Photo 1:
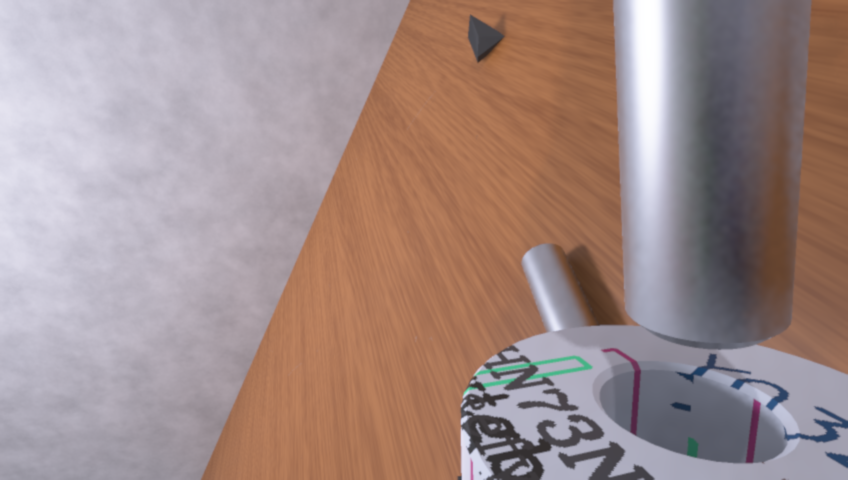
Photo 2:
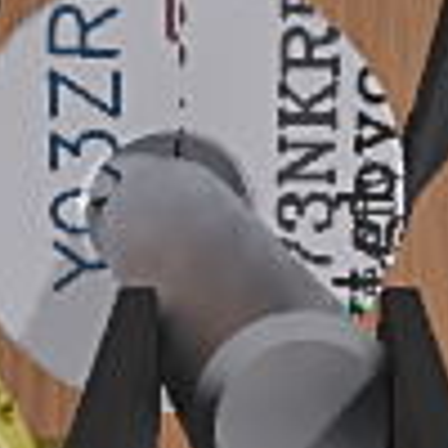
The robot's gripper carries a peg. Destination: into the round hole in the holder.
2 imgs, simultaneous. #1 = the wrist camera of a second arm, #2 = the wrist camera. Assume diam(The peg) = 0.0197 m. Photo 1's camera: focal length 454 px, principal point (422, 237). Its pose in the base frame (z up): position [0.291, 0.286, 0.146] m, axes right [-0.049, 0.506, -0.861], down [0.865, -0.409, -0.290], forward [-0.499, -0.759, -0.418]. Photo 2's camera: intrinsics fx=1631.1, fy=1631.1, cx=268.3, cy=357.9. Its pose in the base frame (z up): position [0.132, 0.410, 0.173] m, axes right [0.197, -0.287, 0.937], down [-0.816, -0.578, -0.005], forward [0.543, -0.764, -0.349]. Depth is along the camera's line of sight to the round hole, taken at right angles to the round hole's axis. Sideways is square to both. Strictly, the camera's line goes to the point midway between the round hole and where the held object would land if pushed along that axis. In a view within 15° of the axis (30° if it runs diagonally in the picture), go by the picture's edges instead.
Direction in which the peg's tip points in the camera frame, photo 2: [-0.19, -0.27, 0.94]
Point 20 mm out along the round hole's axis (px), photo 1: (698, 274)
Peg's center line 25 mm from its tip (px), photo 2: (196, 267)
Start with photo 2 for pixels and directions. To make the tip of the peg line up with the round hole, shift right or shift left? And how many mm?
0 mm
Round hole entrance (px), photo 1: (686, 402)
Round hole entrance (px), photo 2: (168, 216)
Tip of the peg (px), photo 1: (701, 321)
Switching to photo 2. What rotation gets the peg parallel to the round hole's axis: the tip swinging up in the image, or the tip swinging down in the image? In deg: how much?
1° up
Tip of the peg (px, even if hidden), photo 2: (169, 227)
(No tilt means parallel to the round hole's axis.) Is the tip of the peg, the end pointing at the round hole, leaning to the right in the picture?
No
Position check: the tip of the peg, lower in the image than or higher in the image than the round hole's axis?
Higher
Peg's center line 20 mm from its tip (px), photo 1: (702, 182)
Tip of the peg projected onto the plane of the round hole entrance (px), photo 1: (693, 406)
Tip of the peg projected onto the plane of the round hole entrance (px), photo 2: (168, 208)
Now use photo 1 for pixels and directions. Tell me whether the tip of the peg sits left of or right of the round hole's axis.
Right
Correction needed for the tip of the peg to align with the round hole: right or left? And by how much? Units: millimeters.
1 mm left
